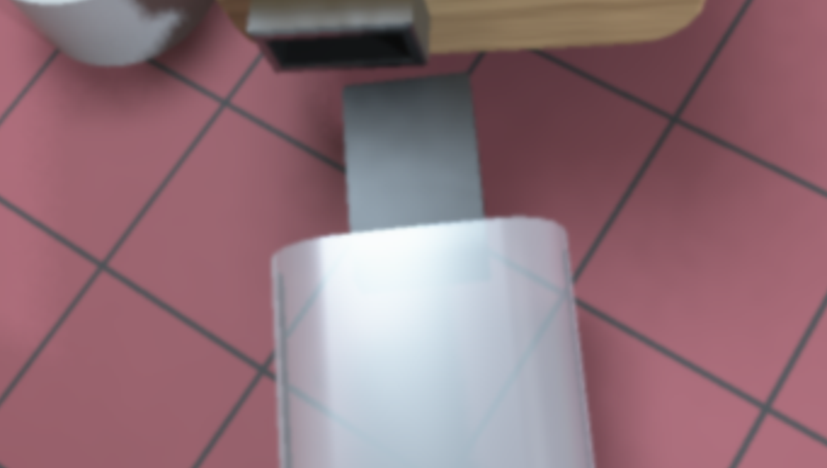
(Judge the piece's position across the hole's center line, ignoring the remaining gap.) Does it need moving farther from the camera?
No.
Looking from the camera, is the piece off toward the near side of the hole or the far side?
Far side
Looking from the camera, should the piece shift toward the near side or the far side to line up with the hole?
Near side
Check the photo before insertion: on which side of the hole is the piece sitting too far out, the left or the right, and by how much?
The right, 8.3 mm
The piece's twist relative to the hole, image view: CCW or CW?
CW
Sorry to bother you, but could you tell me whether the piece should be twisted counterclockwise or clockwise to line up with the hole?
Counterclockwise
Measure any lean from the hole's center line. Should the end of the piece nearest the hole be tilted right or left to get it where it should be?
right
